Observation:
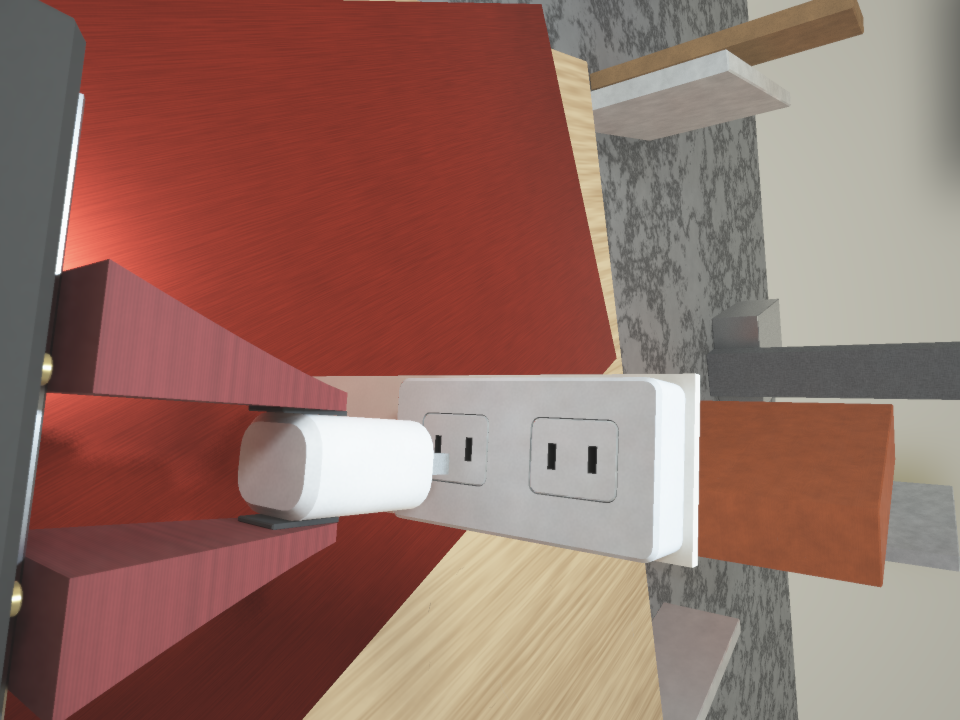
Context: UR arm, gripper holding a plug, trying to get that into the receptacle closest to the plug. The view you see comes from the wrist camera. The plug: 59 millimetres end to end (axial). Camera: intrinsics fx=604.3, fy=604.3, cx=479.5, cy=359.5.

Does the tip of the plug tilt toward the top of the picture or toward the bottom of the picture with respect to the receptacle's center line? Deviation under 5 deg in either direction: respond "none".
none
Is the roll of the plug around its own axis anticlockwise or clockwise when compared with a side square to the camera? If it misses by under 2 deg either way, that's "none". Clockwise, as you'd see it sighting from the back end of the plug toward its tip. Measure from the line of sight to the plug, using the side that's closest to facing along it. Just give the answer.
Clockwise
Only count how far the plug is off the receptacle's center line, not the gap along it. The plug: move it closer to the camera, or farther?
Closer
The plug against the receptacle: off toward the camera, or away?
away
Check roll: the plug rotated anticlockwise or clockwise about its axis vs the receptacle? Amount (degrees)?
0 deg
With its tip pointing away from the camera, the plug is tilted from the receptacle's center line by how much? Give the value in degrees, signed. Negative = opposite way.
0
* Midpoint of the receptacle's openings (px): (452, 448)
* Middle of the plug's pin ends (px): (432, 462)
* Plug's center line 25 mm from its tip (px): (374, 462)
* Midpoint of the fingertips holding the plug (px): (325, 463)
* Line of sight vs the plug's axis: 41 deg
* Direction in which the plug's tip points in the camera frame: [0.59, 0.12, 0.80]
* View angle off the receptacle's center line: 39 deg
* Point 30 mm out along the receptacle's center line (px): (386, 447)
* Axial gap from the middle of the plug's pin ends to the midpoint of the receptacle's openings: 6.4 mm
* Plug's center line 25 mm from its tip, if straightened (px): (374, 463)
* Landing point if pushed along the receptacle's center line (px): (445, 461)
